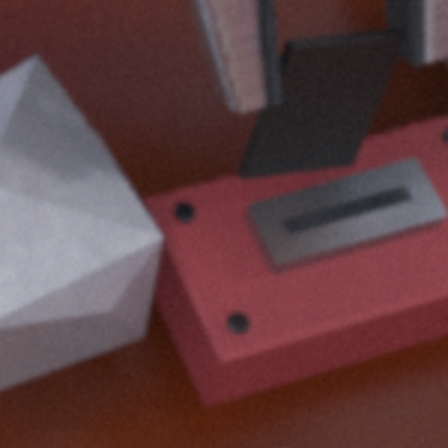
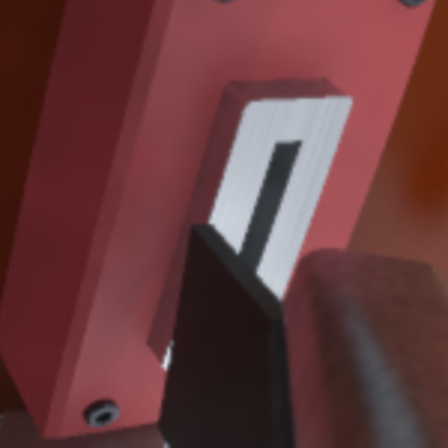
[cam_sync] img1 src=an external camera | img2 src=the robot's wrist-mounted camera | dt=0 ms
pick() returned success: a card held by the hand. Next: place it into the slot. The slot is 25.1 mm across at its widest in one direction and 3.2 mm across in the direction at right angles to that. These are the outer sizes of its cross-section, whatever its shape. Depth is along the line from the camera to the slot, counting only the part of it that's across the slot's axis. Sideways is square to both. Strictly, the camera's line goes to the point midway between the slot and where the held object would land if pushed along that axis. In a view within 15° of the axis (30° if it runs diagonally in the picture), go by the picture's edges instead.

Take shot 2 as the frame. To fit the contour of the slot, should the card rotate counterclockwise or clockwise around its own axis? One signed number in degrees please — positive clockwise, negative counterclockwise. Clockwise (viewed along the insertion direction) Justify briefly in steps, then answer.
Across its leading end, its midline runs from (172, 330) to (193, 330)
Matched to the slot, that would run from (172, 330) to (193, 330)
So it's rolled about 0°
Final answer: 0
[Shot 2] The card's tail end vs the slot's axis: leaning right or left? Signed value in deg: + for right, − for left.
-1
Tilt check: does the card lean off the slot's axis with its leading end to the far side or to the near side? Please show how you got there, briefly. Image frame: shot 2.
If it were straight, the card would be seen about 54° from end-on
It's seen about 36° from end-on
Its tail end leans 54 - 36 = 18° to the near side, so its leading end points to the far side
Final answer: Far side
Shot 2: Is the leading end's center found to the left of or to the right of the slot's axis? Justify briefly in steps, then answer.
Leading end at (183, 330), slot at (254, 243)
Gap along the axis ≈ 3.9 mm
Pushed straight in, it lands at (164, 306)
Its miss has a component of 109.6 px left
Scale that way ≈ 9.85 px/mm
Offset = 109.6 / 9.85 = 11.1 mm
Final answer: Left
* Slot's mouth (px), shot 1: (347, 210)
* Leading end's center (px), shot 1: (295, 169)
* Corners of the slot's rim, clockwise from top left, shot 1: (281, 220), (404, 185), (413, 200), (288, 235)
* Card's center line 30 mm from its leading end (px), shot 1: (344, 45)
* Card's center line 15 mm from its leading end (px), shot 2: (239, 414)
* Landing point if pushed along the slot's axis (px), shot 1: (291, 180)
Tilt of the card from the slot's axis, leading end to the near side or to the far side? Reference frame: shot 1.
Near side
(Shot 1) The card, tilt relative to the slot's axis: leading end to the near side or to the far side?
Near side
